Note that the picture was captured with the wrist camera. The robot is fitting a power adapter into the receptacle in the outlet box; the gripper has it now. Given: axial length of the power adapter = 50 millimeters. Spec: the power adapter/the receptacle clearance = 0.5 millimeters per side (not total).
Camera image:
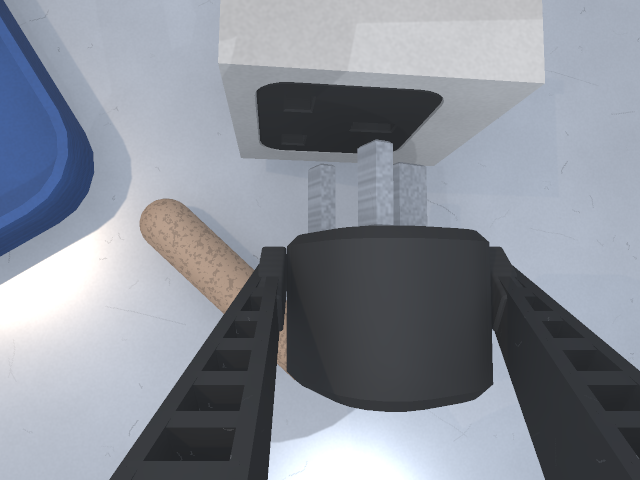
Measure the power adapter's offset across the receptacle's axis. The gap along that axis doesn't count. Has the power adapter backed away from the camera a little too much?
Yes
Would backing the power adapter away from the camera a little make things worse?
Yes
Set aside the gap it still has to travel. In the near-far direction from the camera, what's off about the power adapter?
It's too far from the camera.
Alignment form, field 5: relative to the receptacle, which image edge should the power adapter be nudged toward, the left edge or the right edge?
Left edge
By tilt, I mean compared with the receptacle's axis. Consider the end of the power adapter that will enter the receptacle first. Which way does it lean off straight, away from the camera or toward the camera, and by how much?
Toward the camera, 2°
